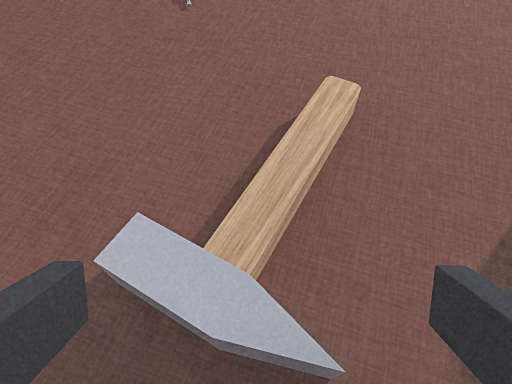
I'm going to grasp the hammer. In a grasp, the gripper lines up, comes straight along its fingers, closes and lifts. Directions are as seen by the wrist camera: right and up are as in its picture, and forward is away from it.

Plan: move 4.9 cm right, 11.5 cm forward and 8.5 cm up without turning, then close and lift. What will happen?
It swings in the fingers, since they grip too far from its center of mass.

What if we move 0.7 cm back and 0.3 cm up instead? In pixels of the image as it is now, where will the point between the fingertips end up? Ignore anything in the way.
(258, 292)

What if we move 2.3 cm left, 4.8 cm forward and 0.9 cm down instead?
(206, 278)

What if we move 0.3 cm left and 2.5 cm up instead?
(249, 212)

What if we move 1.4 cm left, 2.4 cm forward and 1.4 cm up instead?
(220, 237)

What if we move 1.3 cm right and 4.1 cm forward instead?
(288, 262)

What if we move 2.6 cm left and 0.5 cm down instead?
(170, 308)
